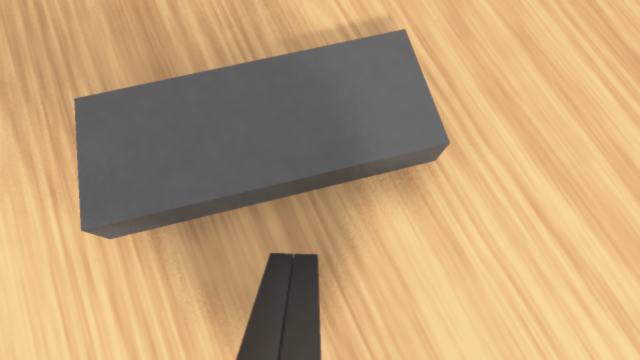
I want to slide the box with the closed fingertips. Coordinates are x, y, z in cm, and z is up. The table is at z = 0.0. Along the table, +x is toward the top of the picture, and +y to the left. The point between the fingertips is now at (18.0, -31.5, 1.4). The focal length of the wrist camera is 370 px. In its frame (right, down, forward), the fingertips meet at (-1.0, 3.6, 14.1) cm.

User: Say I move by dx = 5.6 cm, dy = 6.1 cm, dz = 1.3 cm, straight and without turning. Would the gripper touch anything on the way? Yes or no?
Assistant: Yes
